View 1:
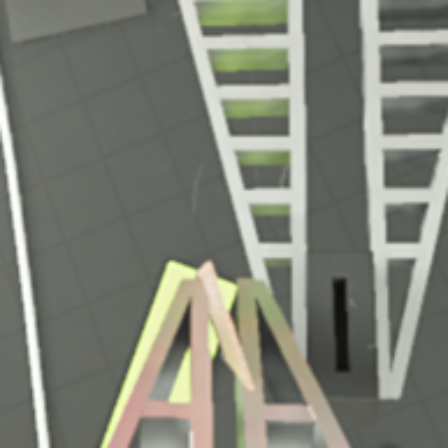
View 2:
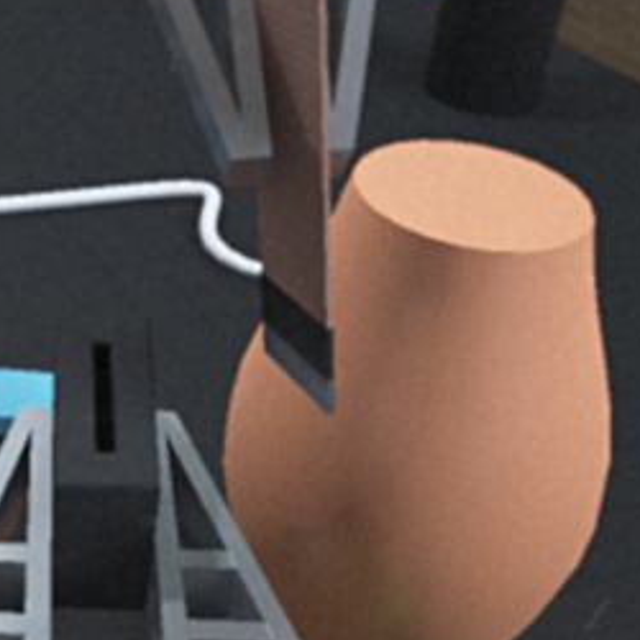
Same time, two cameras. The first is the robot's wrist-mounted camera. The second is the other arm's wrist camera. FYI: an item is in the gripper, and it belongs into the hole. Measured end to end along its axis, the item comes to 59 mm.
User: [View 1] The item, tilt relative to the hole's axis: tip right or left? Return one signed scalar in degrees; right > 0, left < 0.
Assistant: -7

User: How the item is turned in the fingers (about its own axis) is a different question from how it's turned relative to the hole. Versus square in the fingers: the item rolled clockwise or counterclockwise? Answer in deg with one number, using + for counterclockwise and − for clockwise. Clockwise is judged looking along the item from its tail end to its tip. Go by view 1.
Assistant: 20

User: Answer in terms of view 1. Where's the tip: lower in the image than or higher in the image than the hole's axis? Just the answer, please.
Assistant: higher

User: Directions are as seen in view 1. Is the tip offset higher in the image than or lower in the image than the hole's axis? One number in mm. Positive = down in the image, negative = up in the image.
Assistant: -1

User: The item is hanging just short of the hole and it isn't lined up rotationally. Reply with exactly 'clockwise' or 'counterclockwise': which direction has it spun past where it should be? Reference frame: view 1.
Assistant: counterclockwise

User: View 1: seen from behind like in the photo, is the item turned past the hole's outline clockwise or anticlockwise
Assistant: anticlockwise

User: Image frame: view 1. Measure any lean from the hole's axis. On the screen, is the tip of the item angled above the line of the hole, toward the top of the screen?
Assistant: Yes

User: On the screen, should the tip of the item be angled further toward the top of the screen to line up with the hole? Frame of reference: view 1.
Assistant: No
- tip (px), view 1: [210, 314]
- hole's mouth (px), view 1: [341, 322]
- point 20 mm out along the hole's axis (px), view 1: [342, 286]
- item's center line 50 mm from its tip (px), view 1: [225, 323]
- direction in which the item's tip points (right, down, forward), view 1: [0.02, 0.19, 0.98]
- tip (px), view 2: [297, 380]
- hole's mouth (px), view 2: [104, 395]
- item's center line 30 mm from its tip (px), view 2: [288, 114]
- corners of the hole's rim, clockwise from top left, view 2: [93, 343], [112, 344], [115, 451], [95, 450]
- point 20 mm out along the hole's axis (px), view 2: [113, 260]
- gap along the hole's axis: 3 mm
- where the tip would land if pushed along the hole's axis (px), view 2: [292, 401]
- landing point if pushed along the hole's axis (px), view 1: [213, 320]

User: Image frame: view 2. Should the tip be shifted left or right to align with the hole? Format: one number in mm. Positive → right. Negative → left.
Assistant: -20

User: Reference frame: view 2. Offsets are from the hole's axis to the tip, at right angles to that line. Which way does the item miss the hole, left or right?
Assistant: right
